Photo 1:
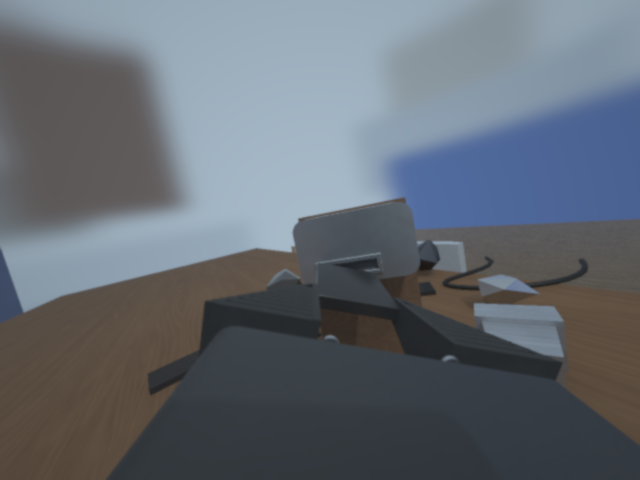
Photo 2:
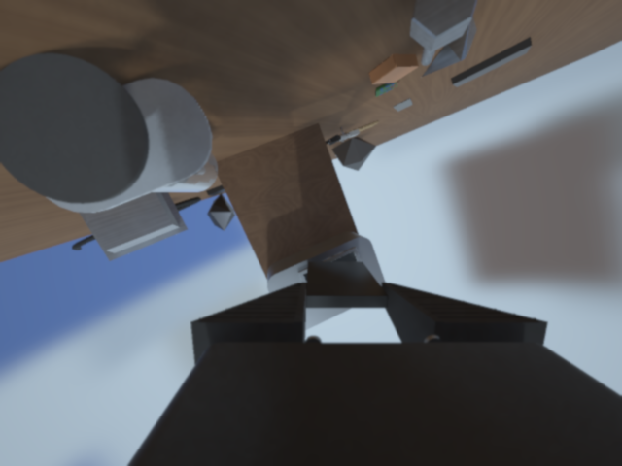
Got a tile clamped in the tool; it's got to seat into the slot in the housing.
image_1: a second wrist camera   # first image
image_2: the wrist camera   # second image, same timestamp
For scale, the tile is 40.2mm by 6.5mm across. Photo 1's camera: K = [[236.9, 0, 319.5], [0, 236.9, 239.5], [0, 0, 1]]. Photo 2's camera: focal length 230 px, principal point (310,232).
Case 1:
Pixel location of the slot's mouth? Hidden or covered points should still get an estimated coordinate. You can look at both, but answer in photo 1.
(348,267)
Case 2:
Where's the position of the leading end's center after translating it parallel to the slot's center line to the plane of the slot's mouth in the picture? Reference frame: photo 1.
(345,270)
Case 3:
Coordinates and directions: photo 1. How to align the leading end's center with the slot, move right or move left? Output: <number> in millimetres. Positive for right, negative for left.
1.9
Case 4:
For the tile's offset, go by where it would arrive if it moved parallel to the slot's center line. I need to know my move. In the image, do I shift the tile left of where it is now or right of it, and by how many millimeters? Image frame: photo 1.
Right of it, 1.9 mm
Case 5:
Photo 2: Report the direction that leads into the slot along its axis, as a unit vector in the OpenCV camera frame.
[-0.18, -0.15, 0.97]
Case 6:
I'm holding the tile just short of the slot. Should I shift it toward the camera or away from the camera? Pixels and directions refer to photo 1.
I should shift it toward the camera.
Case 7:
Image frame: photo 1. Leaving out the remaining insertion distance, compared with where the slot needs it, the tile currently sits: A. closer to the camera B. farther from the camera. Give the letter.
B
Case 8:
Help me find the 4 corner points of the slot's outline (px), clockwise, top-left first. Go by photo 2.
(303,274), (353,251), (357,261), (307,283)
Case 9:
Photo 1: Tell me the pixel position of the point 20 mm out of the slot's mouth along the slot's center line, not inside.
(347,275)
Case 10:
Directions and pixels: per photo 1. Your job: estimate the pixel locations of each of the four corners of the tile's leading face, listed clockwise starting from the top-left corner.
(318,262), (373,272), (371,281), (316,271)
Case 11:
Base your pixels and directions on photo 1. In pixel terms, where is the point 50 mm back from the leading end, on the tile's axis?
(355,301)
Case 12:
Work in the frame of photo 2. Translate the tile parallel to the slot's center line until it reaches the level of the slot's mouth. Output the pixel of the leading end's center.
(333,264)
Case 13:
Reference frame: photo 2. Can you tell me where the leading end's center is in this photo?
(335,265)
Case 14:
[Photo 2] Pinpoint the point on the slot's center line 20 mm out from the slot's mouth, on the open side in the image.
(338,276)
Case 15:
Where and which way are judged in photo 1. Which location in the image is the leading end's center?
(344,271)
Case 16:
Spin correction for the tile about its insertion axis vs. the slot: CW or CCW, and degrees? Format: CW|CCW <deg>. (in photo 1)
CCW 22
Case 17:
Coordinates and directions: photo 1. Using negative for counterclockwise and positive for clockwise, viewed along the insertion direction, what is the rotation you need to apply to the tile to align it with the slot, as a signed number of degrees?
-22°
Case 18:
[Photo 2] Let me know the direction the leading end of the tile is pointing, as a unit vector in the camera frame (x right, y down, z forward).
[0.00, -0.17, 0.99]
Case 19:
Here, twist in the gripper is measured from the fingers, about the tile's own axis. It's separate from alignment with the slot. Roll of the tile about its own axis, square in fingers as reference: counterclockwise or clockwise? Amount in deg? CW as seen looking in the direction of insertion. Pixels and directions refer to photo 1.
0°
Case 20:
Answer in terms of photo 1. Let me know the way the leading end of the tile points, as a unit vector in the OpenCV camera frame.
[0.00, -0.17, 0.99]
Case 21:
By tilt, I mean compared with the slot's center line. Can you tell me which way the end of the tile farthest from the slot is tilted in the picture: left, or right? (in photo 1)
Right
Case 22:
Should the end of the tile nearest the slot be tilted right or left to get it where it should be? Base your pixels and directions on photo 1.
right
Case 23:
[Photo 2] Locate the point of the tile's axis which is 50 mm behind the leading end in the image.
(344,295)
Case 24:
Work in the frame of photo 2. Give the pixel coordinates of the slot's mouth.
(330,267)
